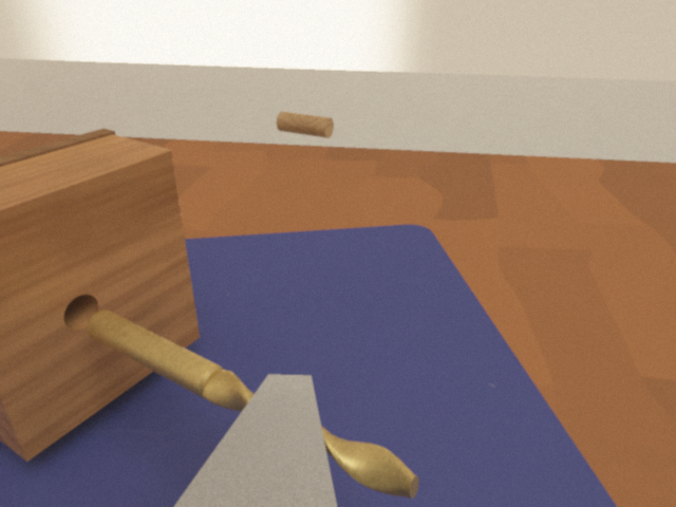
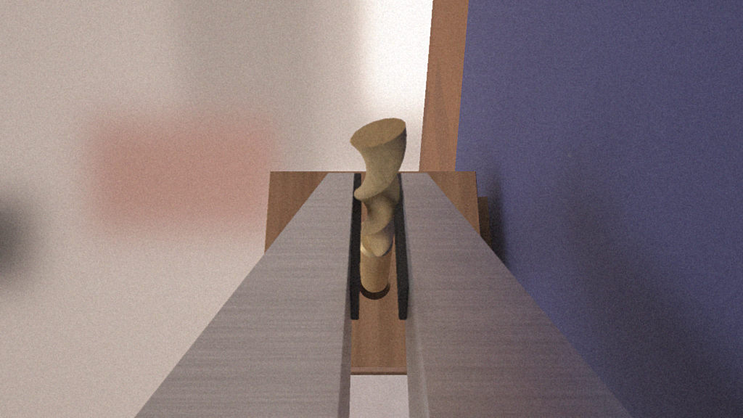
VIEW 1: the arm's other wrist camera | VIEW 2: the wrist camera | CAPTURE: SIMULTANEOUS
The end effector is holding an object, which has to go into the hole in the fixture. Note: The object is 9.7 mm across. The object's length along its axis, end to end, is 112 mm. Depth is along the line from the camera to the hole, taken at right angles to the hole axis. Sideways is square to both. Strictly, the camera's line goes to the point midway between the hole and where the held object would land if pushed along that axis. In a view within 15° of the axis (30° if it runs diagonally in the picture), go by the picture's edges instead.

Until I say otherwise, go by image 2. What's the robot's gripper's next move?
It's lined up and straight, so guide it straight in.
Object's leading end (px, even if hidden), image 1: (99, 323)
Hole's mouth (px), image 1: (81, 312)
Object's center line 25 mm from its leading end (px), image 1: (152, 351)
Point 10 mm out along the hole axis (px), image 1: (101, 322)
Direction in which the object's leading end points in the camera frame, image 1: [-0.85, -0.27, 0.46]
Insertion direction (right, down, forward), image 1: [-0.85, -0.27, 0.46]
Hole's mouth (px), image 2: (374, 283)
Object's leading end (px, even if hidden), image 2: (374, 279)
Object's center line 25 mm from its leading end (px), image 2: (375, 262)
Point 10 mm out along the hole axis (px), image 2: (374, 277)
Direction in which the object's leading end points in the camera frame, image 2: [0.00, 0.34, 0.94]
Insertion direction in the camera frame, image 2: [0.00, 0.34, 0.94]
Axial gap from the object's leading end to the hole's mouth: 10.1 mm
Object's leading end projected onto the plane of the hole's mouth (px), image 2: (374, 285)
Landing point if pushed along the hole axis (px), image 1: (79, 313)

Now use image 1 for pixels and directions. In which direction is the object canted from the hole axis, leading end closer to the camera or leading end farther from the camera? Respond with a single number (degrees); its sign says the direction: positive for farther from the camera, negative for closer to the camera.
0.0

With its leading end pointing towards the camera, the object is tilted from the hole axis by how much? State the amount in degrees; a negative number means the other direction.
0.0
